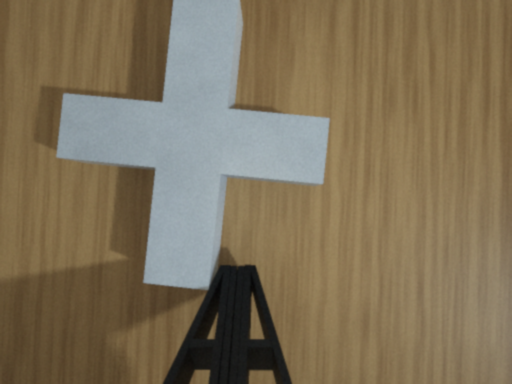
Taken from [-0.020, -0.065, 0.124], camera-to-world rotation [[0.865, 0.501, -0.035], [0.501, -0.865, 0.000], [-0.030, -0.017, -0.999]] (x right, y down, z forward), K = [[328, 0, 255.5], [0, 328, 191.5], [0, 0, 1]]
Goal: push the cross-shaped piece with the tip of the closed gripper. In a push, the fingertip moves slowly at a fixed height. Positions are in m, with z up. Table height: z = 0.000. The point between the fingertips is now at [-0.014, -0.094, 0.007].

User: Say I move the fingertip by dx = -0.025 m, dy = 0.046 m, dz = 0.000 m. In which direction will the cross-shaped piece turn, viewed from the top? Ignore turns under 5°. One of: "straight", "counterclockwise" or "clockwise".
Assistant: counterclockwise

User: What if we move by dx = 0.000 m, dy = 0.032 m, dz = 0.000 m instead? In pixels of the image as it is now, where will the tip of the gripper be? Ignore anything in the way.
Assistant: [284, 196]
